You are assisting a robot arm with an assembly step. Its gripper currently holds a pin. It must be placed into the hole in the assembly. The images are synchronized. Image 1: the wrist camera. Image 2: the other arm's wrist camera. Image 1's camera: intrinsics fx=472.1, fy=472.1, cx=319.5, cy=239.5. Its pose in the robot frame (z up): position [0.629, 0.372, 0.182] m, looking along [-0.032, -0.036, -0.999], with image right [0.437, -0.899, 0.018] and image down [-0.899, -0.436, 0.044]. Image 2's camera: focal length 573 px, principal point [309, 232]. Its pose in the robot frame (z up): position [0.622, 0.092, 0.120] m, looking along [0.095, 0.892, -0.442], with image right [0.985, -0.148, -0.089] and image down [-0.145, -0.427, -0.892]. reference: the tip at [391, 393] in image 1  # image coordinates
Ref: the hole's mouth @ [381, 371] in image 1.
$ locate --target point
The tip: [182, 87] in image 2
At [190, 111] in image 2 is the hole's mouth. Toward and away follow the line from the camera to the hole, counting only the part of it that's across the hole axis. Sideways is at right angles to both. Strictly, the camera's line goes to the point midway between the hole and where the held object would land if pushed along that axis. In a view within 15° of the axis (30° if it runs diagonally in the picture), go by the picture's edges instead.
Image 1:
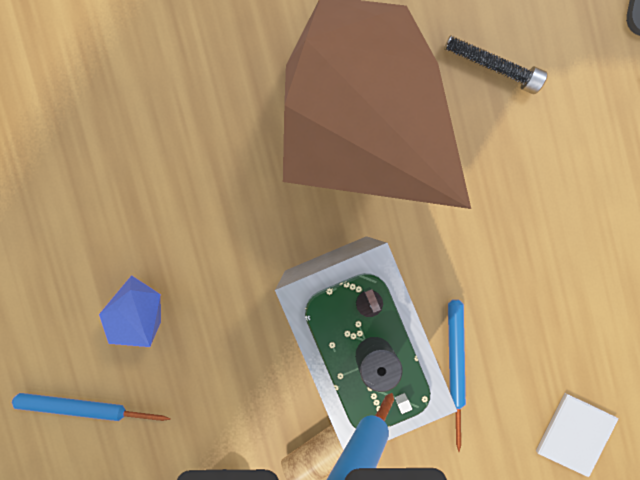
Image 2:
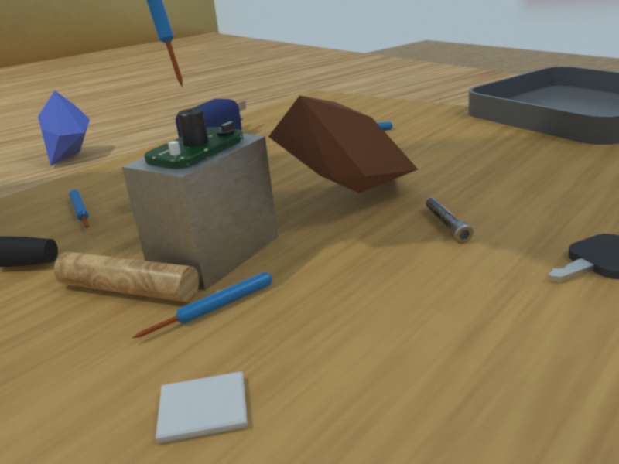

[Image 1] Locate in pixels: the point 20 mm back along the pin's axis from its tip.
[373, 430]
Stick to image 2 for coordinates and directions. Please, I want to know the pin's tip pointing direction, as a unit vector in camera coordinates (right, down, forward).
[0.28, 0.95, 0.16]
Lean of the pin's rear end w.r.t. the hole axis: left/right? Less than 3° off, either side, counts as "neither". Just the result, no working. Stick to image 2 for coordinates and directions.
Left
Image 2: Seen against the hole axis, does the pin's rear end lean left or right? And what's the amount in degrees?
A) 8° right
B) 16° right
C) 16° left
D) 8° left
D
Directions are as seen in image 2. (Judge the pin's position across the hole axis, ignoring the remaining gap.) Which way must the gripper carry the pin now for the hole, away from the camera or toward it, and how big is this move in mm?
Away from the camera, 1 mm.
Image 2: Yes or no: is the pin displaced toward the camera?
Yes
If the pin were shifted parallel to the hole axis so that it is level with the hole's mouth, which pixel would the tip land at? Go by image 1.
[384, 378]
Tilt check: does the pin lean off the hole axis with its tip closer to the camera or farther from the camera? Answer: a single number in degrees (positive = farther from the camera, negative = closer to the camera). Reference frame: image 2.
-18
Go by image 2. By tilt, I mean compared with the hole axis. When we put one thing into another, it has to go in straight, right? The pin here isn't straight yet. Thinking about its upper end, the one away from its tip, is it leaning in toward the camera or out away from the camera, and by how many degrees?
Out away from the camera, 18 degrees.
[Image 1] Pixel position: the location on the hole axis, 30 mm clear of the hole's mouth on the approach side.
[404, 421]
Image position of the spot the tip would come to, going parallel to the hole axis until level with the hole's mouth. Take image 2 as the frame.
[187, 112]
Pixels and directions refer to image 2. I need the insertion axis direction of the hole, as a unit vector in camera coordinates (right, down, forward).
[0.09, 0.89, 0.44]
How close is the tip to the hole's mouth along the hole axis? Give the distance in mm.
11 mm
